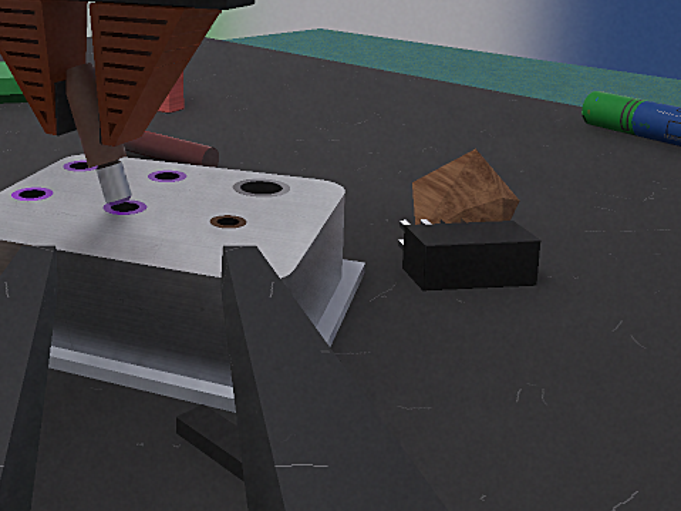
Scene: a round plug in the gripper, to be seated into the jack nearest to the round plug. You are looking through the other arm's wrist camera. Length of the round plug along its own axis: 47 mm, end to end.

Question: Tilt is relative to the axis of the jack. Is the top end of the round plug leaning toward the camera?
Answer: No
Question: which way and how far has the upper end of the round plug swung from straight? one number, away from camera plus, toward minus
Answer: +14°
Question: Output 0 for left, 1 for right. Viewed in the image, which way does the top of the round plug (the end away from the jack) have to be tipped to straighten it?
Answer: 1
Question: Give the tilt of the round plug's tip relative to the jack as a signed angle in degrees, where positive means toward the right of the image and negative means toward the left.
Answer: +15°
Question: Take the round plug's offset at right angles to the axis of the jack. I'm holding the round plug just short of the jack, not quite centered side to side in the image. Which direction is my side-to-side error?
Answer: Leftward.
